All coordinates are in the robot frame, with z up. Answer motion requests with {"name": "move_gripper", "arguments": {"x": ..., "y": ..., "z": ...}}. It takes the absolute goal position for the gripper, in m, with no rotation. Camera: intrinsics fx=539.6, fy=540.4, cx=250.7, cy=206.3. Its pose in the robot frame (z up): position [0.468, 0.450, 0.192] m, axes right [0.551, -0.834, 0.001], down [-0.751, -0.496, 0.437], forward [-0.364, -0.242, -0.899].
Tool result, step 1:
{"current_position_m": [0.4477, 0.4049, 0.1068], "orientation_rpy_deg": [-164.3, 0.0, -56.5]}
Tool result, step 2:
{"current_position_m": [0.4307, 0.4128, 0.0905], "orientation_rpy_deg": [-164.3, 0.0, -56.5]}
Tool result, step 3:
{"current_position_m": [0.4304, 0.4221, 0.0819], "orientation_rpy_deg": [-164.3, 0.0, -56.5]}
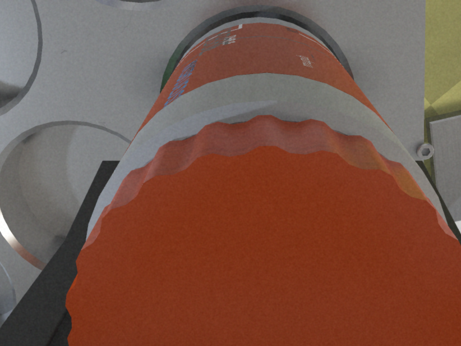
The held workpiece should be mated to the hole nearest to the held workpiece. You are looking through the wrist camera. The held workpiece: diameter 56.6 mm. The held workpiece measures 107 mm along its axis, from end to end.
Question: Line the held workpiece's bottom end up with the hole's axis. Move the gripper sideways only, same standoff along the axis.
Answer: {"name": "move_gripper", "arguments": {"x": 0.4303, "y": 0.4221, "z": 0.0819}}

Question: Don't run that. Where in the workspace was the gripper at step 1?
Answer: [0.4477, 0.4049, 0.1068]
